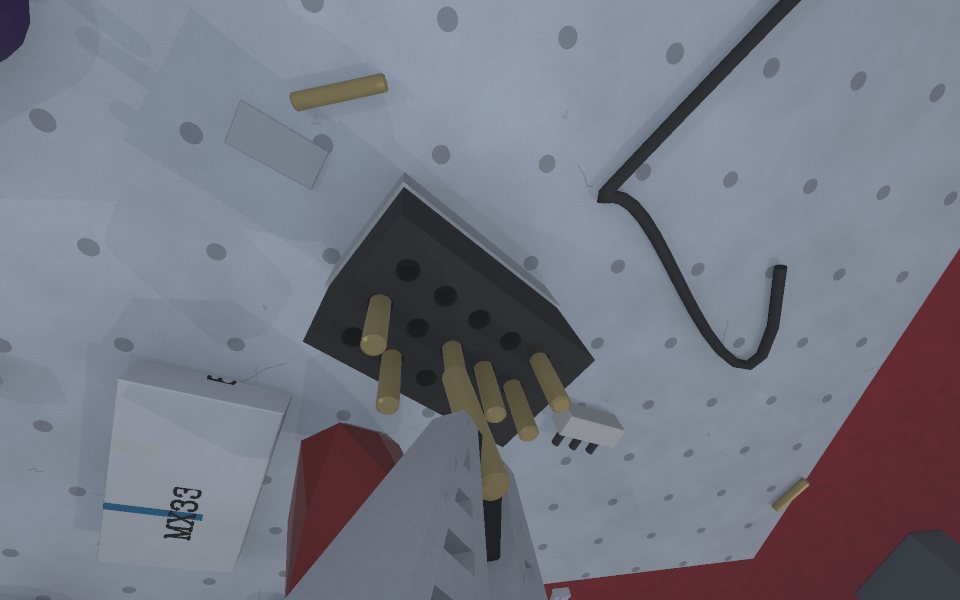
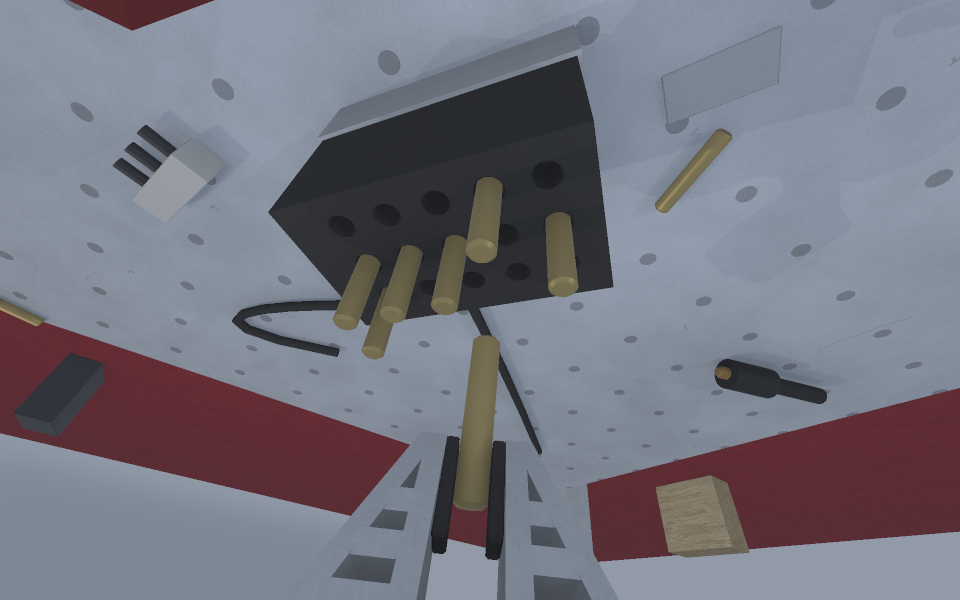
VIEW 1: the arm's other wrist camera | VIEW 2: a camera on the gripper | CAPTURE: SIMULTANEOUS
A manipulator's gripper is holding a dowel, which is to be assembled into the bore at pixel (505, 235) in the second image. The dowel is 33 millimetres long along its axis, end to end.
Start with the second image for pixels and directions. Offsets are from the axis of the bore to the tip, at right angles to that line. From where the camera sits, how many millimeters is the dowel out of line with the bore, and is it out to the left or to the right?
2.2 mm, to the left
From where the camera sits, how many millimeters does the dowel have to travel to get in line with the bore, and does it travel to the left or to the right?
2.2 mm, to the right
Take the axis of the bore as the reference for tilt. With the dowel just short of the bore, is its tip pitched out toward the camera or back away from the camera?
Out toward the camera
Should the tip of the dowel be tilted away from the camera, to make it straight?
Yes
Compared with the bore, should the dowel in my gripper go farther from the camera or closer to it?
It should go closer to the camera.
